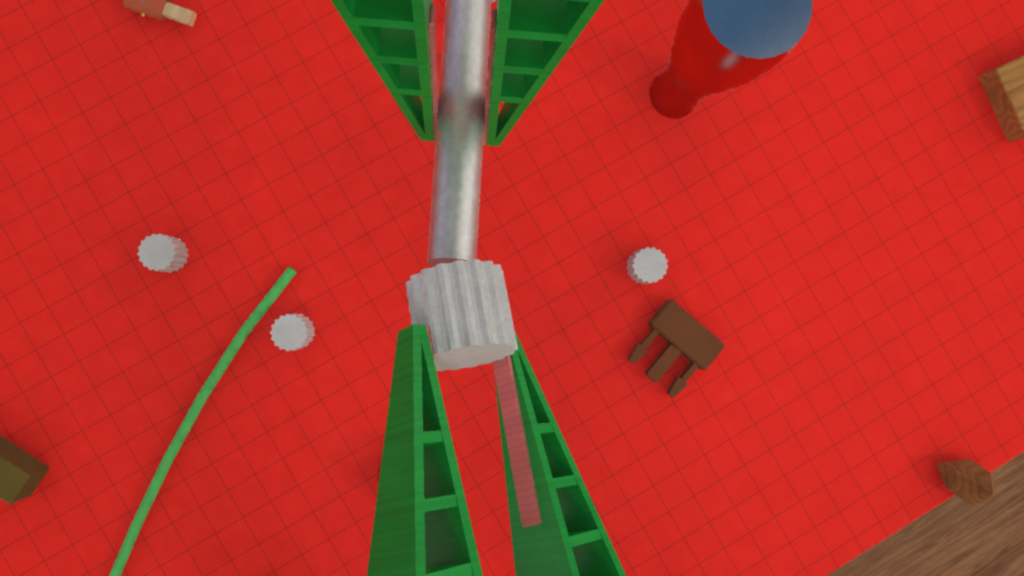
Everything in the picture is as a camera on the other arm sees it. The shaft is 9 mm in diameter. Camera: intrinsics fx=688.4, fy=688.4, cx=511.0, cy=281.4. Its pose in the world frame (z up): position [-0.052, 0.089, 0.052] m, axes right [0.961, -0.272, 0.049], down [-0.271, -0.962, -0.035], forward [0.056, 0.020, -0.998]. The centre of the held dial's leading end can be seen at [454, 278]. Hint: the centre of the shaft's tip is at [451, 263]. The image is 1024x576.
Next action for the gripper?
Swing the held dial's rear end 13° left and 8° farther from the camera, pivoting on its leading end. Move the held dial 0.7 mm left and 2.0 mm farther from the camera. Then slide it straight on.

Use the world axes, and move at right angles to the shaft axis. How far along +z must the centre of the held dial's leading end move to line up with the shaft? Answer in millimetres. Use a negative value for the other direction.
-1.9

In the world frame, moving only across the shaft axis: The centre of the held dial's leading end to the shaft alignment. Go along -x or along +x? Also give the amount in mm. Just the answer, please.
0.8 mm -x

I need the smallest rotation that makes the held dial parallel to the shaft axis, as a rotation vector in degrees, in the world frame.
[6, -4, -13]

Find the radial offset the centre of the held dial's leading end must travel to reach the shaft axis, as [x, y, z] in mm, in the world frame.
[-0.8, -0.1, -1.9]
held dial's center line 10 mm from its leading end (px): [463, 331]
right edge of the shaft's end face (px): [476, 265]
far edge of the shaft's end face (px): [451, 269]
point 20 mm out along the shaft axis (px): [444, 374]
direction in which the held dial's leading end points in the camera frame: [-0.18, -0.93, 0.31]
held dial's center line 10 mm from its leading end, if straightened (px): [450, 333]
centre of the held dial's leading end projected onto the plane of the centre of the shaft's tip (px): [455, 261]
